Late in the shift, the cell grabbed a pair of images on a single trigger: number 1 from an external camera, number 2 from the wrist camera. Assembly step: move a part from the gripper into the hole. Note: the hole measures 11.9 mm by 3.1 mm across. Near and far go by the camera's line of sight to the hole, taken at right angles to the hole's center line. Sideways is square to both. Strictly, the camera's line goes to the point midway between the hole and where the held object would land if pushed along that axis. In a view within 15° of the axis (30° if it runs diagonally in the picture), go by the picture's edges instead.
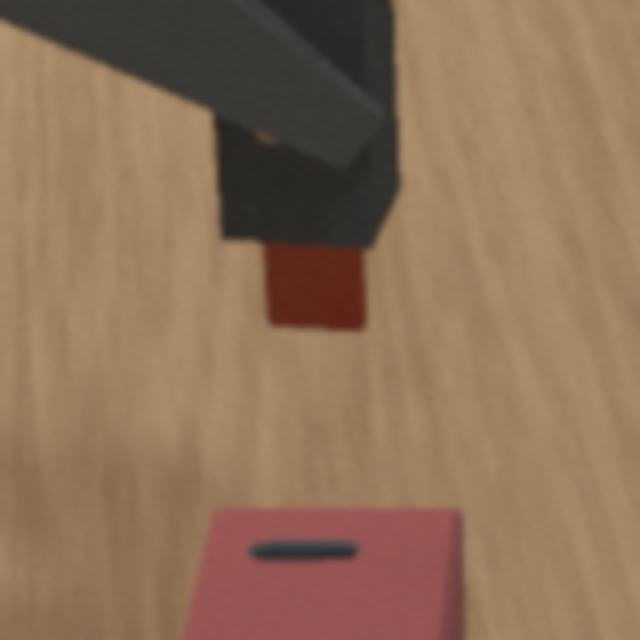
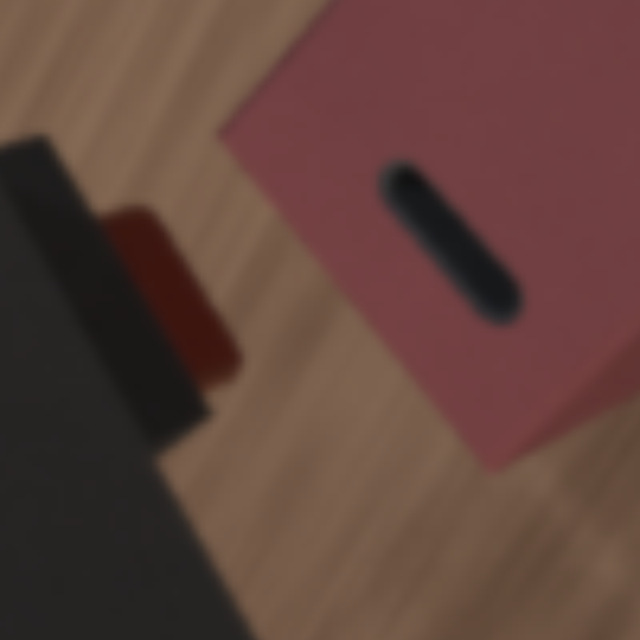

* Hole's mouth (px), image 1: (304, 550)
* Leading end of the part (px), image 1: (317, 324)
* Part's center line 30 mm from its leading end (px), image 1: (305, 80)
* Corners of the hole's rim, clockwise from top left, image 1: (255, 543), (356, 543), (354, 557), (252, 558)
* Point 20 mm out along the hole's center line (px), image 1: (297, 399)
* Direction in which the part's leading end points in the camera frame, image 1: [-0.01, 0.92, 0.39]
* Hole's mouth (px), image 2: (448, 240)
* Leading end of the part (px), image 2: (184, 290)
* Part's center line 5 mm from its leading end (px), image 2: (136, 306)
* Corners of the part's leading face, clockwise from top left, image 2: (122, 221), (148, 198), (249, 362), (220, 385)
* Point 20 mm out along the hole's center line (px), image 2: (298, 295)
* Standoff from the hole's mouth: 29.5 mm
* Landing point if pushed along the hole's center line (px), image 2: (420, 210)
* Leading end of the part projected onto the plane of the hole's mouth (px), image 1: (328, 550)
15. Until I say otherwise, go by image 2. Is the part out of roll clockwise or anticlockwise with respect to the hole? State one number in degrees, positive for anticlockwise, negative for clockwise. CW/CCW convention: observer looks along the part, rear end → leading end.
-7
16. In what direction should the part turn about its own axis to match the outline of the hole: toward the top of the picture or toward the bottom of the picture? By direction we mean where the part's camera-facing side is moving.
Up
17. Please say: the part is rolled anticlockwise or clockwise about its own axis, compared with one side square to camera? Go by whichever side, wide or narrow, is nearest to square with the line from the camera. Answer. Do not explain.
Anticlockwise
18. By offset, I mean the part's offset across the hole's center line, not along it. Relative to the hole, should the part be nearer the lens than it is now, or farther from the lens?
Nearer
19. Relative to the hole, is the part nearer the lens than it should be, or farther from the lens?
Farther
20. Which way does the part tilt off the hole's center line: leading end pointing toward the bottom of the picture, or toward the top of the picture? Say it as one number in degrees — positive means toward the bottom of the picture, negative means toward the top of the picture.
0
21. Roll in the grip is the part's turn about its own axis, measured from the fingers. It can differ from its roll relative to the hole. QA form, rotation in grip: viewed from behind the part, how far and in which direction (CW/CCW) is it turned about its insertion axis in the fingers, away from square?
20° CW
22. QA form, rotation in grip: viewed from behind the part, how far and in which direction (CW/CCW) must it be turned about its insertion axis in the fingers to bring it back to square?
20° CCW
